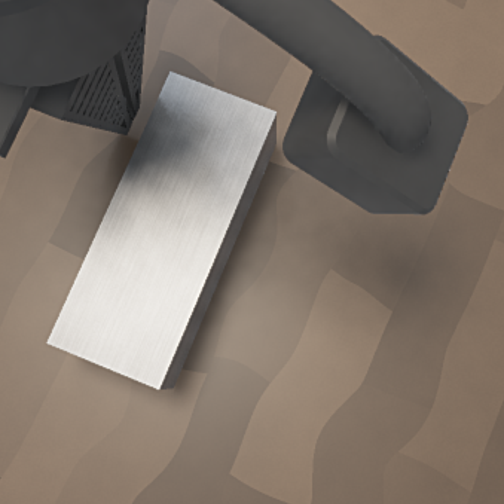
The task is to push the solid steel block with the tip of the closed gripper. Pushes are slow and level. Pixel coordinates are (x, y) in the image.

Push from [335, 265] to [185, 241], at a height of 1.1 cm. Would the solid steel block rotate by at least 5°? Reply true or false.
false
